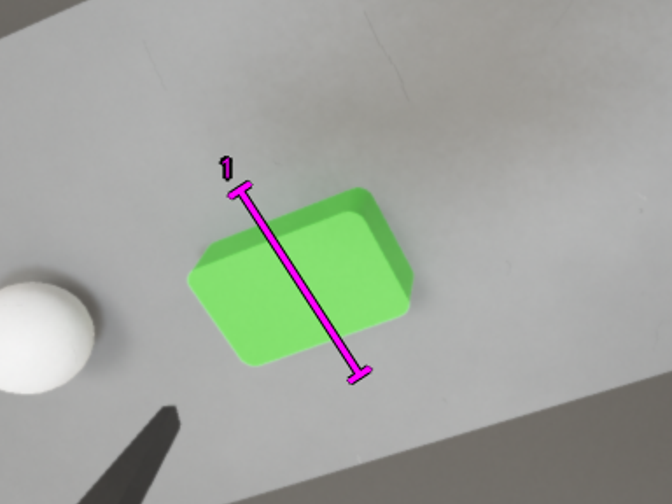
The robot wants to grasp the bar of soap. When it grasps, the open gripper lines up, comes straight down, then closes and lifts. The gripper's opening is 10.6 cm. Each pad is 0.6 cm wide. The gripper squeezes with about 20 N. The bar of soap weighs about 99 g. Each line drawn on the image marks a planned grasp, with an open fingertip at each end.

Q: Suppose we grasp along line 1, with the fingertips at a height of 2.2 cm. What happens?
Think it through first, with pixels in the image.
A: Open fingertips: (239, 190) and (359, 374)
Way in: clear.
The fingers overlap it by 0.4 cm from their tips.
Width at the pads: 5.5 cm
Once gripped, the pads press on it head-on.
Weight: about 99 g
Center of mass: (305, 278), 0.2 cm horizontally from the middle of where it's gripped
The pads can hold that.
Answer: It's held firmly, and lifts cleanly.
